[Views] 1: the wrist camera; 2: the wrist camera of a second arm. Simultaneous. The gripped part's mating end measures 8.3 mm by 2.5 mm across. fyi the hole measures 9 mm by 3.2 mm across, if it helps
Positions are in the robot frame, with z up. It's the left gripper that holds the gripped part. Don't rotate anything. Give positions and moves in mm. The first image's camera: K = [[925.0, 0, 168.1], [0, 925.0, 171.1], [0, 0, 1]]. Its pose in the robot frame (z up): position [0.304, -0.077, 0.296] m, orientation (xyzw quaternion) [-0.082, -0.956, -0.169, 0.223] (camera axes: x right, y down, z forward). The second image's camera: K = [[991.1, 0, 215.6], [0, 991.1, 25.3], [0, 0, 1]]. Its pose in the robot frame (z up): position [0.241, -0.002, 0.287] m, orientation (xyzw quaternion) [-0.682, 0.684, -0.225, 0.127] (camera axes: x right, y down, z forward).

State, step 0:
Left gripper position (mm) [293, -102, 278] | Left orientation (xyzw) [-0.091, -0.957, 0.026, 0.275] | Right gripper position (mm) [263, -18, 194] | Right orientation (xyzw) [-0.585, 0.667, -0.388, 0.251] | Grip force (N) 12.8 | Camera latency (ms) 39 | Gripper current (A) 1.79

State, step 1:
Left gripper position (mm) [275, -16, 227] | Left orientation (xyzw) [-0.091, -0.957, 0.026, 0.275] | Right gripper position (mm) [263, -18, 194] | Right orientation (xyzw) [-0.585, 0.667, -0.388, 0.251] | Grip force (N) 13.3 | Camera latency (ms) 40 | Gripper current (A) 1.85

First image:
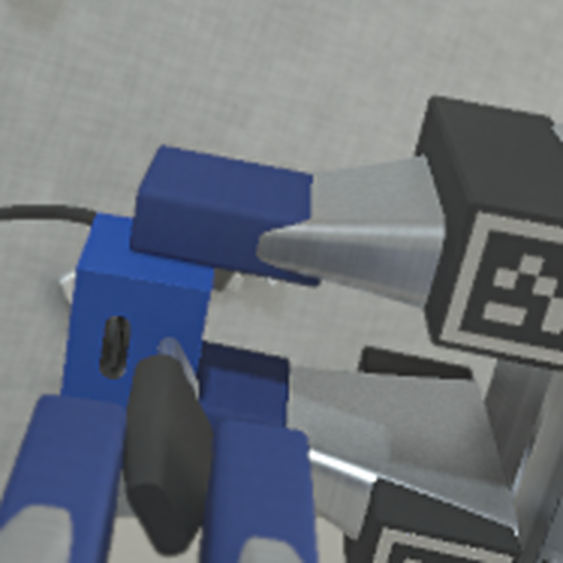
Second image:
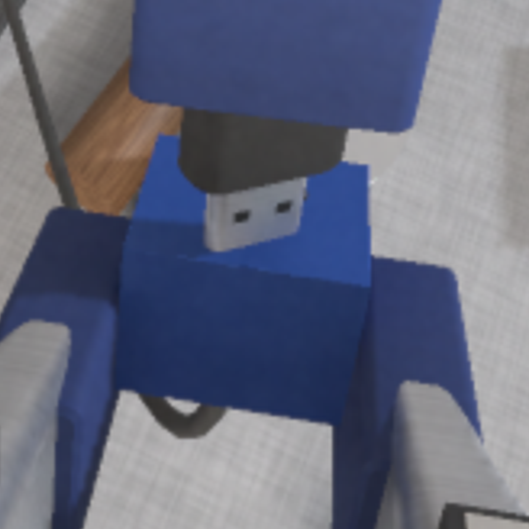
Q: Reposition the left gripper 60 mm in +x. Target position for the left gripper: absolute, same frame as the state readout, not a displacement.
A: [335, -16, 227]

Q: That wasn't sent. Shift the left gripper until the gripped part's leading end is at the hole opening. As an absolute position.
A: [281, -18, 222]
